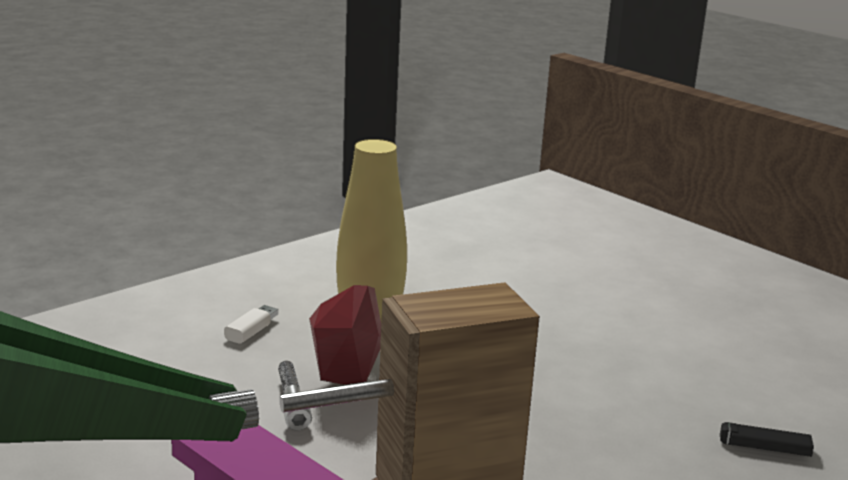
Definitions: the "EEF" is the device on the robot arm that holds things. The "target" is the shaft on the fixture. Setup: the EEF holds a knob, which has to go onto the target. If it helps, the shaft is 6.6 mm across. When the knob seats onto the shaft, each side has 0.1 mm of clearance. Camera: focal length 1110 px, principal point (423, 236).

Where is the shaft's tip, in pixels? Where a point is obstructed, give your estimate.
(281, 403)
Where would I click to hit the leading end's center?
(254, 407)
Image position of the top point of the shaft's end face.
(280, 395)
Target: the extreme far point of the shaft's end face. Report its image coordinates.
(279, 404)
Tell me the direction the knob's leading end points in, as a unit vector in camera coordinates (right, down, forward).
[0.92, -0.11, 0.37]
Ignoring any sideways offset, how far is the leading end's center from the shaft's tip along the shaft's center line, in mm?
10.2 mm
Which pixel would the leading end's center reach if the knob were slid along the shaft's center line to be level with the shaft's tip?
(281, 403)
